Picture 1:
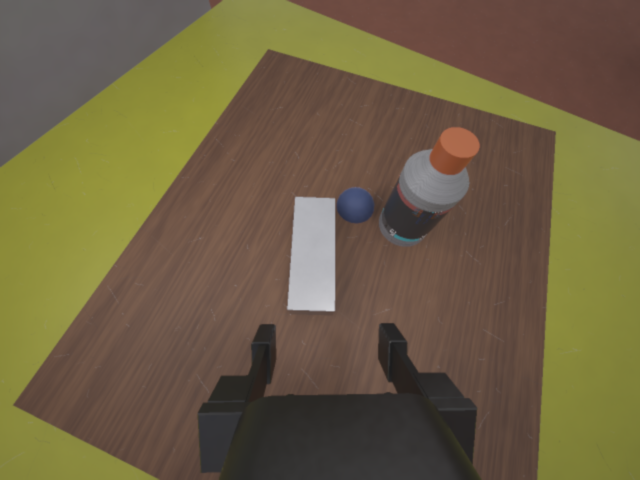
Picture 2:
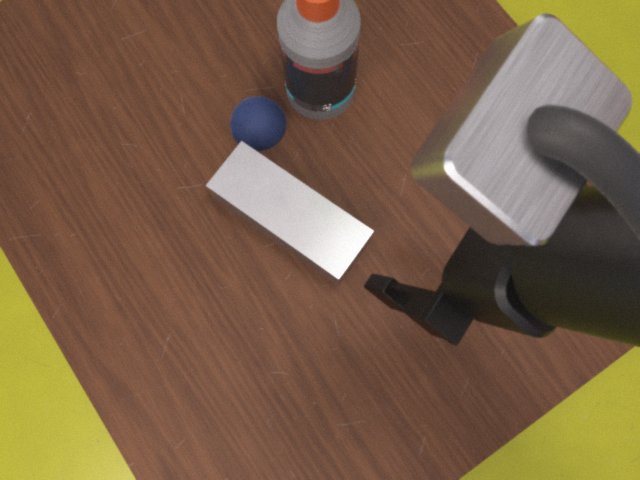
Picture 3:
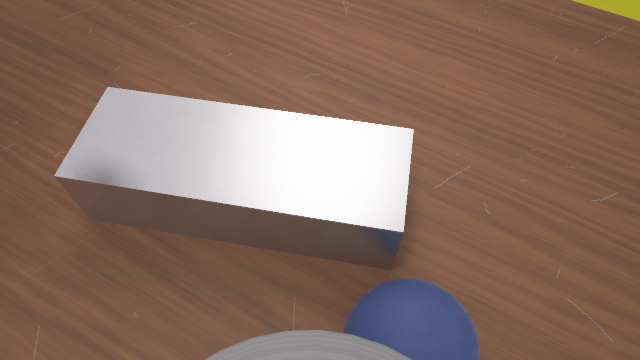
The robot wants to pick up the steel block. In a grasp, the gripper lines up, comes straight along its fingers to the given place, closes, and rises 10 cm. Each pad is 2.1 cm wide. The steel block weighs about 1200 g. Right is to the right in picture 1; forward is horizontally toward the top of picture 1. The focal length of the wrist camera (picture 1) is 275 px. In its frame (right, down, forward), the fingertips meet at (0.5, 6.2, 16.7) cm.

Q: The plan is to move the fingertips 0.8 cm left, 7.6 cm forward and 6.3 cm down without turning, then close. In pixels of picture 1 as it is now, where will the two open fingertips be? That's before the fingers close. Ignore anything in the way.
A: (280, 258) and (347, 258)

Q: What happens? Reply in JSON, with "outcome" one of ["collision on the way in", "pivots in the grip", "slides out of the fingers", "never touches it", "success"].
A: {"outcome": "never touches it"}

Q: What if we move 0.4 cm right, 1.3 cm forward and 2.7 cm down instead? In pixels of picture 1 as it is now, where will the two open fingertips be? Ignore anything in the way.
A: (287, 324) and (373, 323)

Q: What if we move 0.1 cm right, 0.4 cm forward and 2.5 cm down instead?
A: (282, 338) and (371, 337)

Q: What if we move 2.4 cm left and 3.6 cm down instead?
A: (249, 344) and (334, 343)

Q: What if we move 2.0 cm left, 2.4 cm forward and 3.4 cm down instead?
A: (256, 310) and (339, 309)

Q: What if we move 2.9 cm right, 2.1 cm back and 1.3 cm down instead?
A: (323, 378) and (421, 377)

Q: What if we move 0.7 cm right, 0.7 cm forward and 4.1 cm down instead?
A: (292, 335) and (374, 334)

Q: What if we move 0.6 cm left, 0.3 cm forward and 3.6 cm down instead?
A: (274, 341) and (359, 340)

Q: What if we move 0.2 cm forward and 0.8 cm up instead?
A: (274, 337) and (380, 336)
